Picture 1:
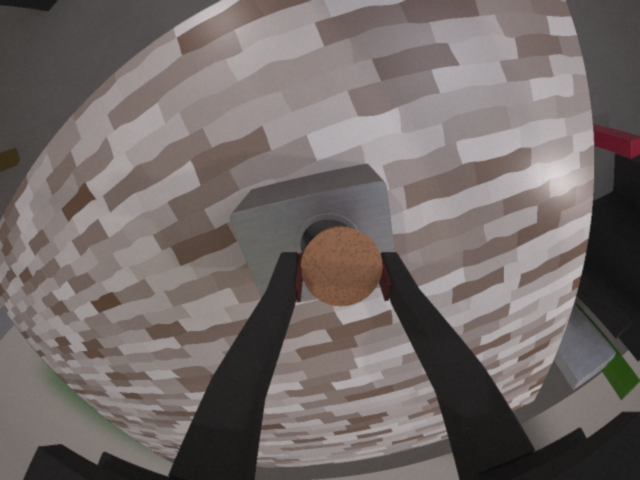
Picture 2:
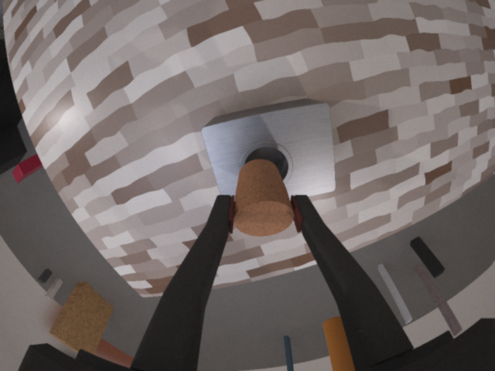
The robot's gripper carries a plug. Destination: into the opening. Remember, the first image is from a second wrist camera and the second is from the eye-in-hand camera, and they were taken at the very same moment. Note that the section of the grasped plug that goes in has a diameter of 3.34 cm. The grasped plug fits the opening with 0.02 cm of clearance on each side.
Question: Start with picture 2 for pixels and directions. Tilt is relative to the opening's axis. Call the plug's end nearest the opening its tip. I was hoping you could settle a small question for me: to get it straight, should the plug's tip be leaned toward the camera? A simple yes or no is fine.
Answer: No
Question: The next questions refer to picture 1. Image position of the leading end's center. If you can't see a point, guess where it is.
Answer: (339, 251)
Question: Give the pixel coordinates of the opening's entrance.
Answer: (328, 244)
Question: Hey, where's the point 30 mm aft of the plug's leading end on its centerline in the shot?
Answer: (341, 263)
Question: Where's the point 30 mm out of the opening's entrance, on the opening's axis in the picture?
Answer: (329, 272)
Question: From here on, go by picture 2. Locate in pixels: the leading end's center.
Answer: (258, 174)
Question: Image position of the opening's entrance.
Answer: (266, 168)
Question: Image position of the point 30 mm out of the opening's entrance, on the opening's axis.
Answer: (270, 186)
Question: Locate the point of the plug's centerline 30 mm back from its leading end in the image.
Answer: (262, 208)
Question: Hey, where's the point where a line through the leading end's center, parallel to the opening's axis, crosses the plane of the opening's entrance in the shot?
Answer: (258, 169)
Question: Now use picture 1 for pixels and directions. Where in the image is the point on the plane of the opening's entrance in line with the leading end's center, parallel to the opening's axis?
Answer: (338, 243)
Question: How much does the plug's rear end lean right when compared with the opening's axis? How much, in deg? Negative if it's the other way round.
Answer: -1
